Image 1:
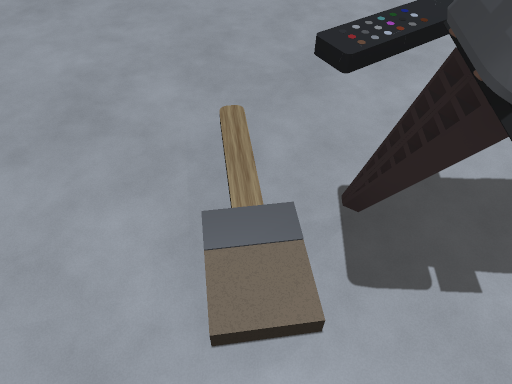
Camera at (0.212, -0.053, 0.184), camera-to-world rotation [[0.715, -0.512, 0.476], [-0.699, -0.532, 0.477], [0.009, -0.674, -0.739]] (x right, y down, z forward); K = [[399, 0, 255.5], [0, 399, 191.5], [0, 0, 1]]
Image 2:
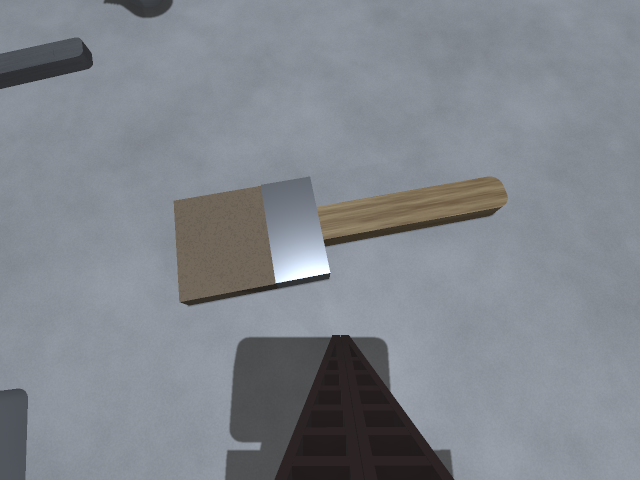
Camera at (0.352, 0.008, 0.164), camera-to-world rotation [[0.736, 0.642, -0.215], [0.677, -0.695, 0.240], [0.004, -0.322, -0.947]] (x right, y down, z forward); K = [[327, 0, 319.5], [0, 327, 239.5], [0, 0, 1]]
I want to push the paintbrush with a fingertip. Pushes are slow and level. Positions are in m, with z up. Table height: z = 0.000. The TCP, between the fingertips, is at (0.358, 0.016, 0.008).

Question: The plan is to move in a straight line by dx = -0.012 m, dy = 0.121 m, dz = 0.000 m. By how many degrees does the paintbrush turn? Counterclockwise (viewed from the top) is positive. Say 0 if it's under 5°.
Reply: 16
